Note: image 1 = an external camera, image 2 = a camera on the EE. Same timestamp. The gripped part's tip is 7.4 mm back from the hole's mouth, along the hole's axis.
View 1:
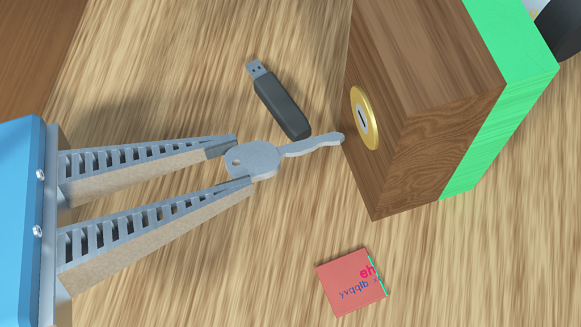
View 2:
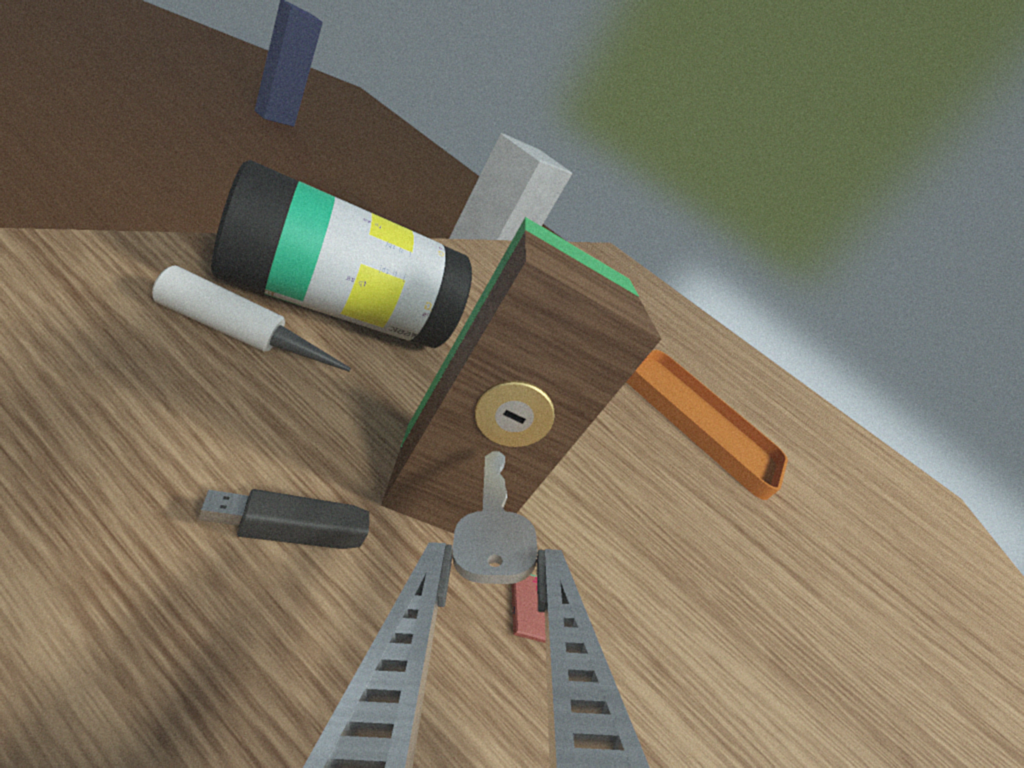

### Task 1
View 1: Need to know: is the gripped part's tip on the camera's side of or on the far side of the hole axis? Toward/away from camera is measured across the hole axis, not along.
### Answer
Far side

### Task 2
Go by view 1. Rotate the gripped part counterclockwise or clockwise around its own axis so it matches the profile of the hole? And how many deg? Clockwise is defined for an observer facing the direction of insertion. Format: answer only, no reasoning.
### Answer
Clockwise, 26°

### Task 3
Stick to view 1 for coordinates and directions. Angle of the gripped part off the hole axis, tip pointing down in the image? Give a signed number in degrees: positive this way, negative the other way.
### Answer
2

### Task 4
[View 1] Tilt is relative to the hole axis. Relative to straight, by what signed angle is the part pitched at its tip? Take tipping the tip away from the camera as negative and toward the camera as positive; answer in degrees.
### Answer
-5°

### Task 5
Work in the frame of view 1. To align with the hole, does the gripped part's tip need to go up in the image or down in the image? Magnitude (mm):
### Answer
Up, 5.0 mm

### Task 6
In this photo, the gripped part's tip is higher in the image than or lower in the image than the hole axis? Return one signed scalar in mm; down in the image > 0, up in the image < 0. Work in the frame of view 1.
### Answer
5.0

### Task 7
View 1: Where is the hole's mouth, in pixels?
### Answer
x=361, y=118

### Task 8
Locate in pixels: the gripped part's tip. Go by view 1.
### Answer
x=343, y=136

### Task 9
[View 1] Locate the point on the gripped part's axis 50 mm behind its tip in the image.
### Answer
x=233, y=166

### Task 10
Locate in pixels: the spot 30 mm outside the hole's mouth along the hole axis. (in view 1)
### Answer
x=294, y=139

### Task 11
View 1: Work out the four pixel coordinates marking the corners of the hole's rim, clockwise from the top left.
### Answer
x=358, y=108, x=365, y=125, x=365, y=128, x=358, y=111

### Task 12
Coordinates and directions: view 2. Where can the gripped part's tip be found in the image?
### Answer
x=496, y=454

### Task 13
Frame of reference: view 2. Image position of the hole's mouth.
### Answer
x=514, y=416

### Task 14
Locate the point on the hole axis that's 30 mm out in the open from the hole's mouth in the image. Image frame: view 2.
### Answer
x=512, y=476

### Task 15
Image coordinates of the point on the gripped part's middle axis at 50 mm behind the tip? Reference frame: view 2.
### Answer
x=494, y=569

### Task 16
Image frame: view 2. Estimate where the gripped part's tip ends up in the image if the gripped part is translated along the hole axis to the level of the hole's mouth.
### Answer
x=497, y=440

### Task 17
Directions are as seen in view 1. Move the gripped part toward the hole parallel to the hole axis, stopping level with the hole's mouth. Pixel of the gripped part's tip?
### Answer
x=359, y=131
